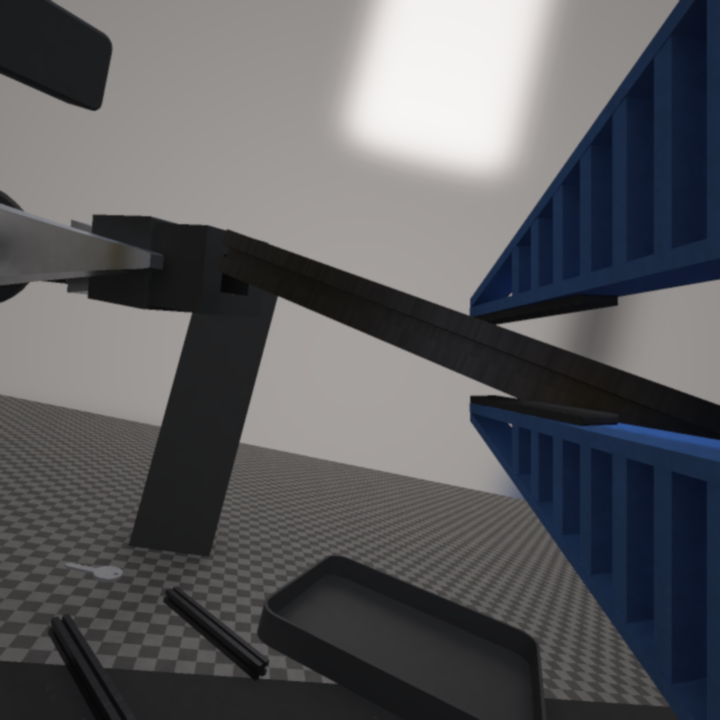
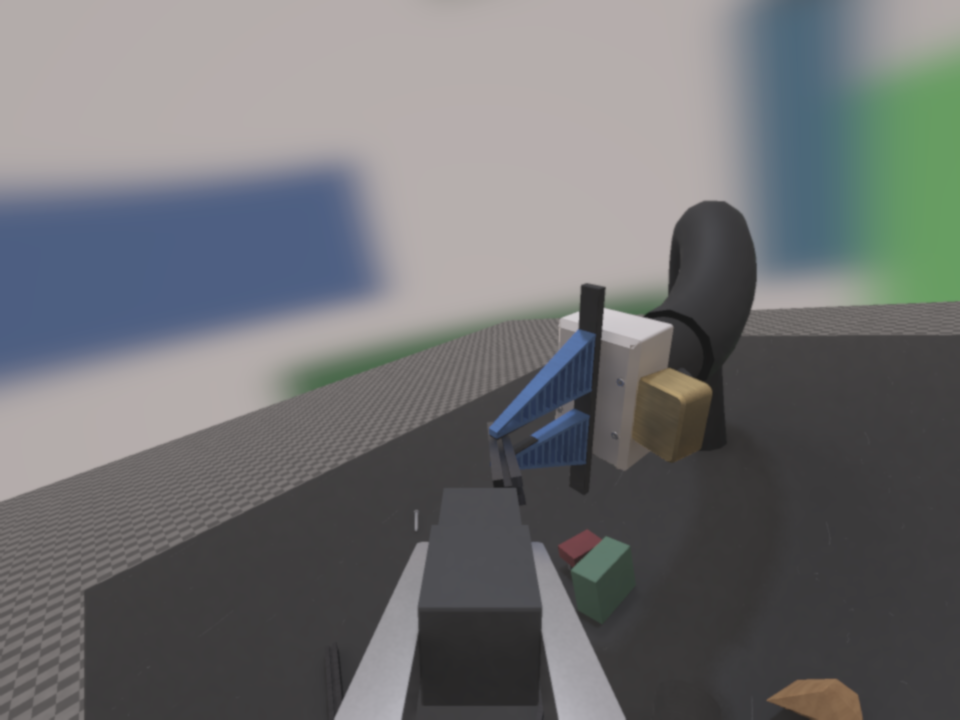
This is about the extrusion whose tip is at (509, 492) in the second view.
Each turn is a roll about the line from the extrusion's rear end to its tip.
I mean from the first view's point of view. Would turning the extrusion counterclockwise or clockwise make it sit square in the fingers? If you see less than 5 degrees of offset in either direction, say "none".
Counterclockwise
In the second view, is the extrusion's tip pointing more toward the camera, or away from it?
Toward
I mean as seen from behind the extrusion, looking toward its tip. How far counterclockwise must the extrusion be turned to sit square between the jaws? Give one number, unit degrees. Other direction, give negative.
7
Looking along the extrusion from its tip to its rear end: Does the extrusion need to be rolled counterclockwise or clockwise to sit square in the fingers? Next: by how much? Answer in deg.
Clockwise, 7 degrees
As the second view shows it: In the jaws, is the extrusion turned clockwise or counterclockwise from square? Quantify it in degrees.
Counterclockwise, 7 degrees
